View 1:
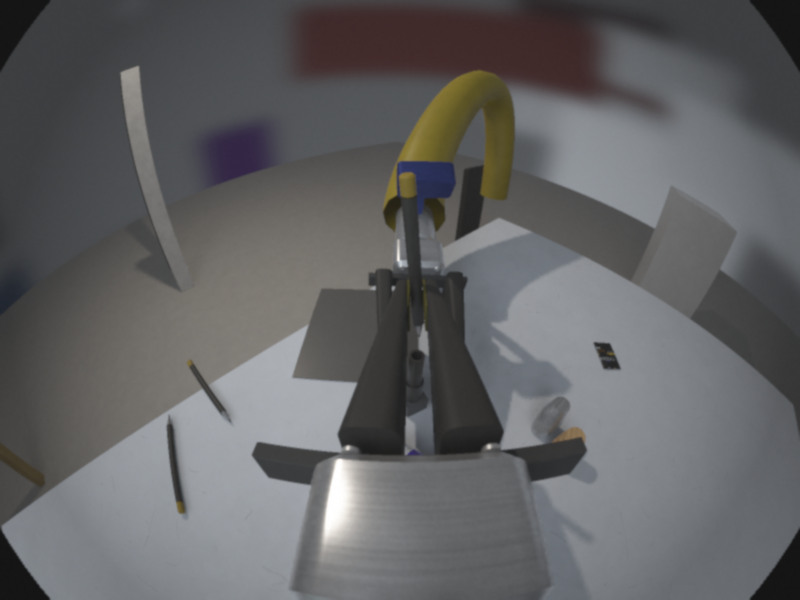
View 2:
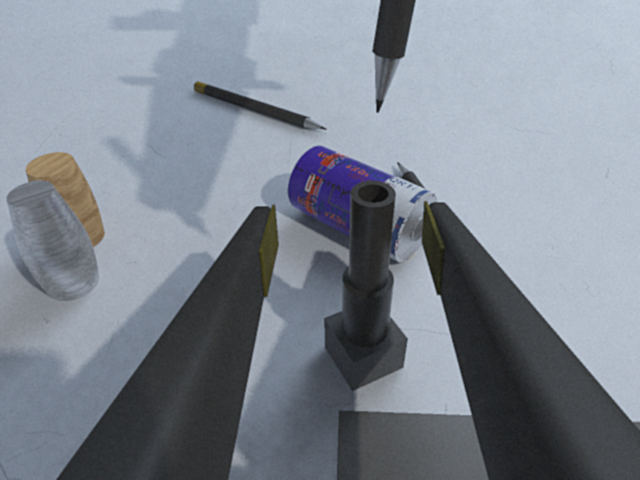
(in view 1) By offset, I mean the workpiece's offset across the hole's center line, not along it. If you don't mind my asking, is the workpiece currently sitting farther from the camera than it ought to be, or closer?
closer
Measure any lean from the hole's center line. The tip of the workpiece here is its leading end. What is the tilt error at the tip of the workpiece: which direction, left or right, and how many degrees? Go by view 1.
Right, 6°
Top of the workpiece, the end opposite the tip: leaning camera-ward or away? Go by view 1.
Camera-ward
